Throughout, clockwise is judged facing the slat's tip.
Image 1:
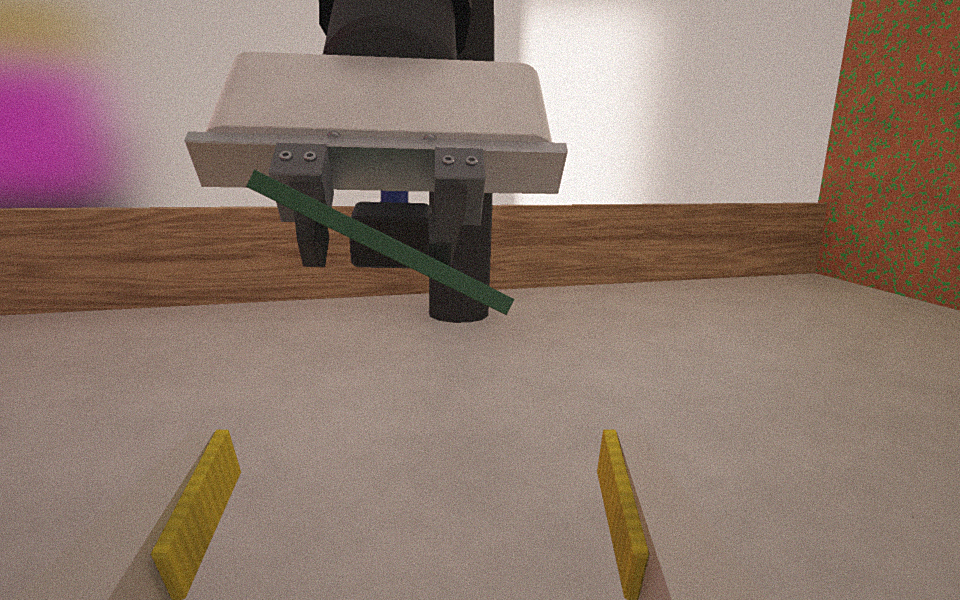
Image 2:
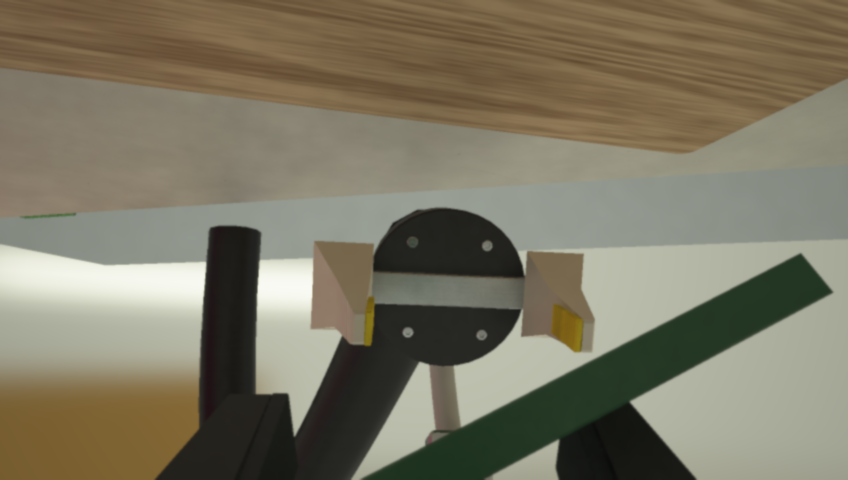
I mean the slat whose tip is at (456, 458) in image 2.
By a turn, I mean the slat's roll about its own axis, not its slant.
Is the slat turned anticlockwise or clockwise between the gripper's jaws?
clockwise
